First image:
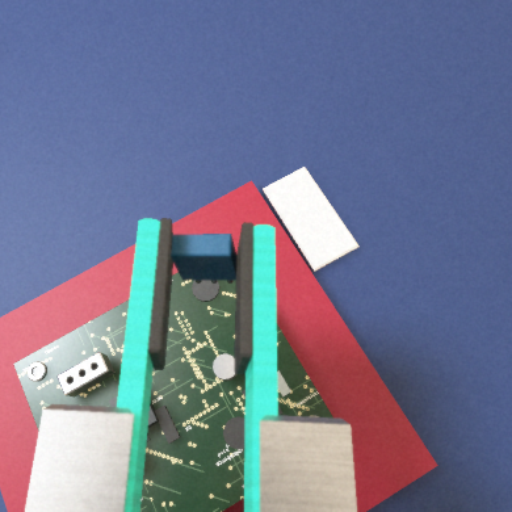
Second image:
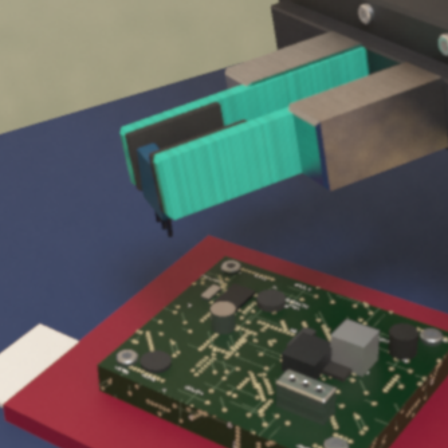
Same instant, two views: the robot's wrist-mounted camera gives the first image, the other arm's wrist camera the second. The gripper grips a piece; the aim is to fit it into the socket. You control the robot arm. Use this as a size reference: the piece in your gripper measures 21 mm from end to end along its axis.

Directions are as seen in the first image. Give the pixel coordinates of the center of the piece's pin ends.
[214, 280]
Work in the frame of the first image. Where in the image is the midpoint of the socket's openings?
[82, 373]
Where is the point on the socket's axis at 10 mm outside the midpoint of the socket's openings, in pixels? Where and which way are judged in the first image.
[69, 369]
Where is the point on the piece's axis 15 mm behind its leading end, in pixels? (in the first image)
[204, 255]
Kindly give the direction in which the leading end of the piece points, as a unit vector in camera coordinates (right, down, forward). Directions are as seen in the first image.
[0.13, 0.46, 0.88]
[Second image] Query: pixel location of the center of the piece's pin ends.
[164, 228]
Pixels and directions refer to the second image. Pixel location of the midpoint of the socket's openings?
[305, 384]
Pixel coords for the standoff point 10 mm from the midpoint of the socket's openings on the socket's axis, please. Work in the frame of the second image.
[306, 349]
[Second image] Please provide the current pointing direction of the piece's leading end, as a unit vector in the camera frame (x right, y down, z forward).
[0.16, 0.81, 0.57]
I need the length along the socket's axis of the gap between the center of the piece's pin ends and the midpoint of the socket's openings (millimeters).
27.6
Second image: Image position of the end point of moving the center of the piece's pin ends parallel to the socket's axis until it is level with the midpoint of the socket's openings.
[169, 320]
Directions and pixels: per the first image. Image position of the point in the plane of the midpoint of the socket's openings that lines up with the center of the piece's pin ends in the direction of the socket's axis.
[223, 306]
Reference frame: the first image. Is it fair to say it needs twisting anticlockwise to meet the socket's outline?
Yes
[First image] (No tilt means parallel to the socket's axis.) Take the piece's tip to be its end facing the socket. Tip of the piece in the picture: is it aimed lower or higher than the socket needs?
lower
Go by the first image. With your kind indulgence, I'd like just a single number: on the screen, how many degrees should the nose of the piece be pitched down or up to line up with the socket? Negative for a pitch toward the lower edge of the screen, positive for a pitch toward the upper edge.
+4.6°
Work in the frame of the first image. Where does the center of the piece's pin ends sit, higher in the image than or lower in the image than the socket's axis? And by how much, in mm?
16.6 mm higher
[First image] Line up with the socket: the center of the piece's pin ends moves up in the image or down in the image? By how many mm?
16.6 mm down
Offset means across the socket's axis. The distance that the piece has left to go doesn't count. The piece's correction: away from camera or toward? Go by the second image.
Toward the camera.
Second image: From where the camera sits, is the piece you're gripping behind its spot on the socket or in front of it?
Behind
